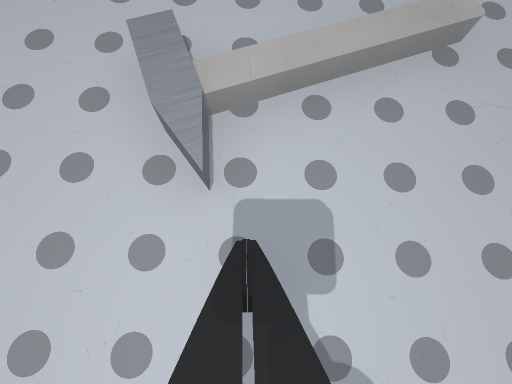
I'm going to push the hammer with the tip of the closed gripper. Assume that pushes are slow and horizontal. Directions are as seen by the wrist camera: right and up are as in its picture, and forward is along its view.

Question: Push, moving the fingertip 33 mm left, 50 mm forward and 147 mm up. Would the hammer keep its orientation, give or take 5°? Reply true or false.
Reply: false

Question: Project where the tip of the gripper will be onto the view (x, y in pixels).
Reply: [200, 18]

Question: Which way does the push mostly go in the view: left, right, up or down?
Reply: up

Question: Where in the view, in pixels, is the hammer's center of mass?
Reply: [194, 82]

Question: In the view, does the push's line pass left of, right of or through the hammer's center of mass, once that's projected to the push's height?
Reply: Right of it

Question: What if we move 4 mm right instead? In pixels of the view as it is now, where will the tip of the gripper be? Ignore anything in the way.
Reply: [253, 247]

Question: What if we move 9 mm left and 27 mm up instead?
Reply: [228, 192]

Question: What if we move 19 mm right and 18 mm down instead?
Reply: [284, 283]

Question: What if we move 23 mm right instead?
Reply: [292, 246]
